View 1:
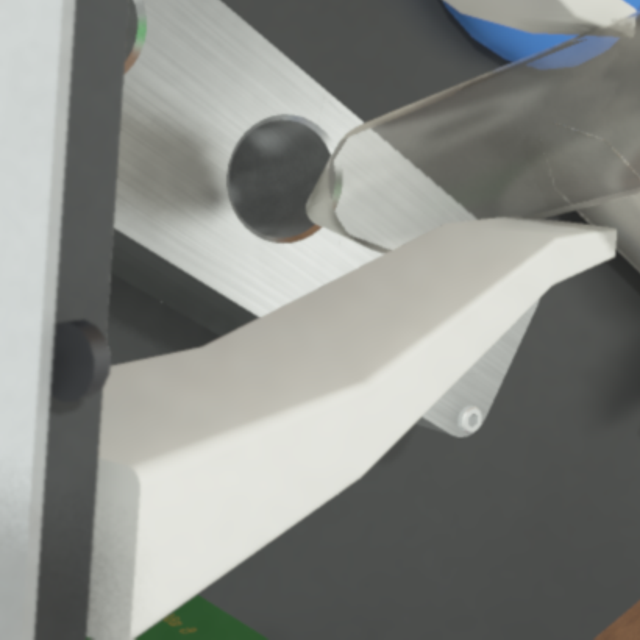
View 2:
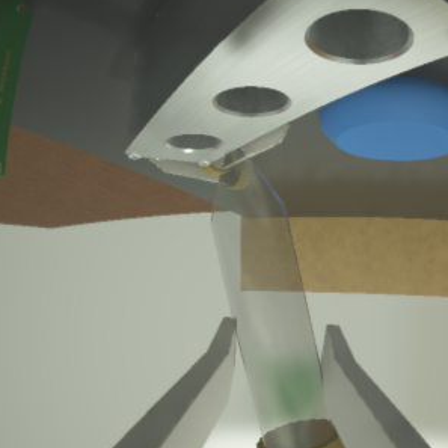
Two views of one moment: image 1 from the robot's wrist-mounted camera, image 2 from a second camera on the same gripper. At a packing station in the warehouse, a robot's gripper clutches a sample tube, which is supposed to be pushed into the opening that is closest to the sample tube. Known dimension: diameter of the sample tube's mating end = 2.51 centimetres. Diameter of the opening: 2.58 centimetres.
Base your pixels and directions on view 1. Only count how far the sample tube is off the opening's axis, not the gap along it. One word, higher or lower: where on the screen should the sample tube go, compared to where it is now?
higher

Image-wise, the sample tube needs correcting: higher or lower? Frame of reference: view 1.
Higher

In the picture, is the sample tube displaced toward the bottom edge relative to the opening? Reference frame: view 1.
Yes

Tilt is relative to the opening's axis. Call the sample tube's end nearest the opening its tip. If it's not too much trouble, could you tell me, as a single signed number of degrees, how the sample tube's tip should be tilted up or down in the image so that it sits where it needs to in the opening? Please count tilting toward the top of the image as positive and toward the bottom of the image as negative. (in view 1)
+13°

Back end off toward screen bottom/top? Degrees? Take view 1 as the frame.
Toward screen top, 13°

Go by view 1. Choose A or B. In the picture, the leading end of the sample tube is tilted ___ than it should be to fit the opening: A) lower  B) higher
A

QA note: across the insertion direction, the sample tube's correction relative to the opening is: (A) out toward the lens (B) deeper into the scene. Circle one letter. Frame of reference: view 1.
B
